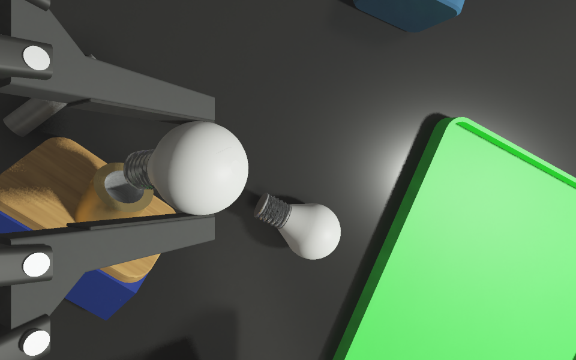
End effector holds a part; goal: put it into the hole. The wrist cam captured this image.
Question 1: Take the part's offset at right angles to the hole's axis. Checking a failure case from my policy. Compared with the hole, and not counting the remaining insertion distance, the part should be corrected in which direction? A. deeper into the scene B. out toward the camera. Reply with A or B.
A
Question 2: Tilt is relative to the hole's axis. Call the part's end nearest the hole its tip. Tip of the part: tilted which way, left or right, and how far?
27° to the left
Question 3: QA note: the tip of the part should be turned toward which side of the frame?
Right
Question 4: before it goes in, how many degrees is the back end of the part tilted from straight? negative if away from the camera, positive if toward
+20°
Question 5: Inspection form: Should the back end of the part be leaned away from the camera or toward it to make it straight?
The back end should be leaned 20° away from the camera.
